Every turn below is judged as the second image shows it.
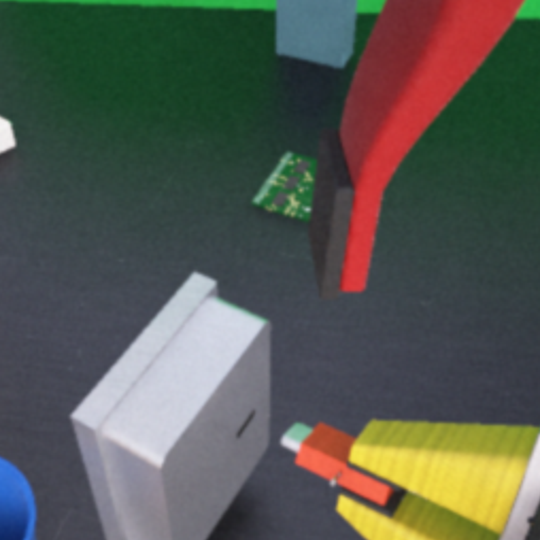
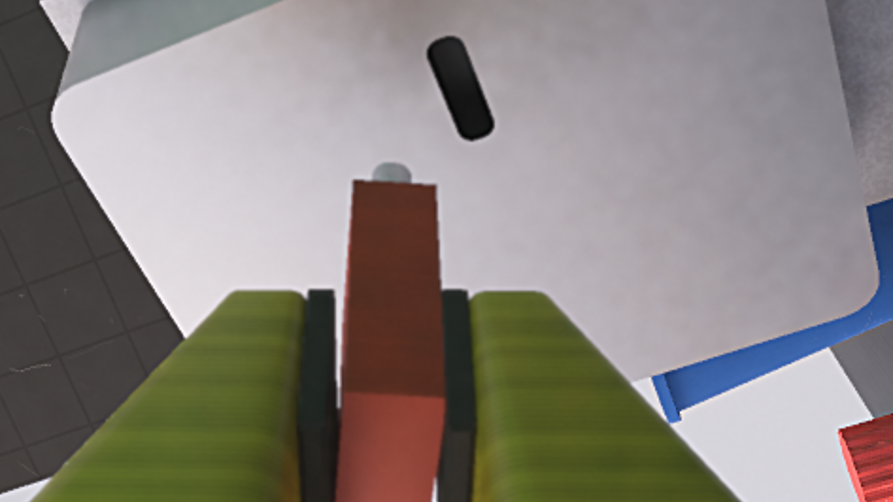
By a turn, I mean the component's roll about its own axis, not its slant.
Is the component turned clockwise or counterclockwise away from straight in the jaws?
Clockwise
